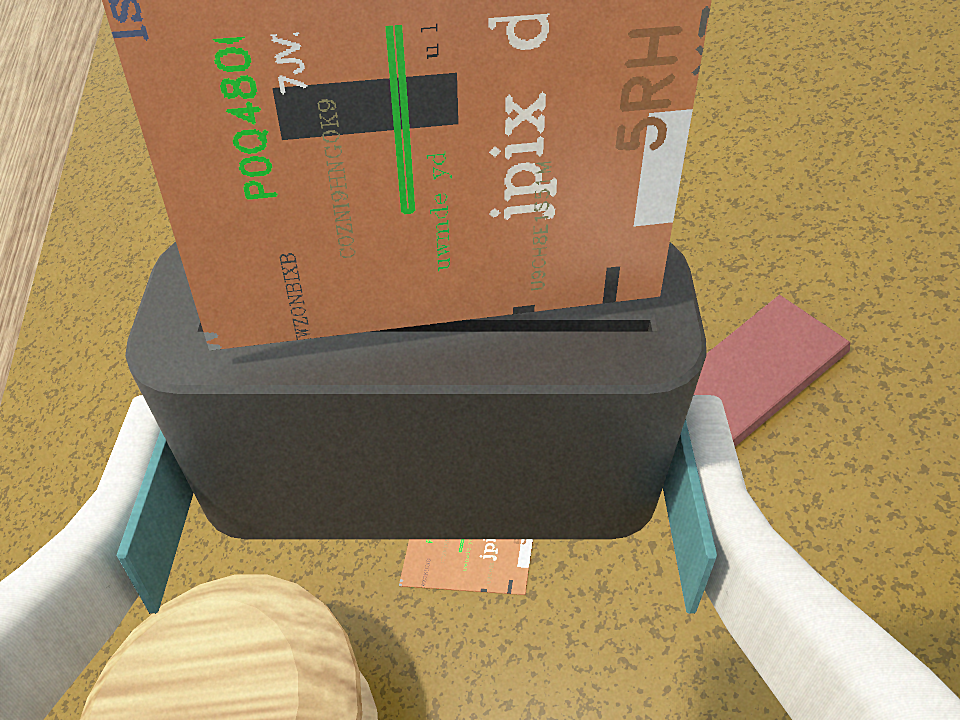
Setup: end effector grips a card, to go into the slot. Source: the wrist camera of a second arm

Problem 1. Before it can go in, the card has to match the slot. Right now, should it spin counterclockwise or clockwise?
clockwise
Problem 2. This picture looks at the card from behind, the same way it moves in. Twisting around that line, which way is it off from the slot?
Counterclockwise.
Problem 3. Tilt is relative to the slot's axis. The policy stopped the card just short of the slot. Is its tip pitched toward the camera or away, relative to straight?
Its tip is pitched toward the camera.
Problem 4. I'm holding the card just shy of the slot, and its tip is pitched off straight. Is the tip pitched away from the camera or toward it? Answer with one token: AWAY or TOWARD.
TOWARD
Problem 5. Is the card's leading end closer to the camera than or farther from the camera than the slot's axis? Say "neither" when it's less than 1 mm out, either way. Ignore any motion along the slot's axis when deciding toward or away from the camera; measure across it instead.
closer
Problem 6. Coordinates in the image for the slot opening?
[427, 323]
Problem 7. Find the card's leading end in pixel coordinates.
[441, 321]
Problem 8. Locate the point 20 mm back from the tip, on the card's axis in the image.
[433, 172]
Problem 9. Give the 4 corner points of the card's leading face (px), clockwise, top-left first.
[222, 345], [646, 294], [649, 299], [221, 350]
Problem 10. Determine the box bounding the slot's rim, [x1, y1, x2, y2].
[206, 317, 649, 328]
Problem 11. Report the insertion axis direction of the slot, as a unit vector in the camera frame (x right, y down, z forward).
[0.00, 0.63, 0.78]
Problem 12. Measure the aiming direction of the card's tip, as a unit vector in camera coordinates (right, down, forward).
[0.01, 0.74, 0.68]
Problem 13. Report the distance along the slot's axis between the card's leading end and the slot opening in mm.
2.2 mm
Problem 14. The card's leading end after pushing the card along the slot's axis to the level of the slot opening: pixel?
[442, 333]
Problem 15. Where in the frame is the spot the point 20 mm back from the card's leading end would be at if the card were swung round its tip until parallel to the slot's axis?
[434, 189]
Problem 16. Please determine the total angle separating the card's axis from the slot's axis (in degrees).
8
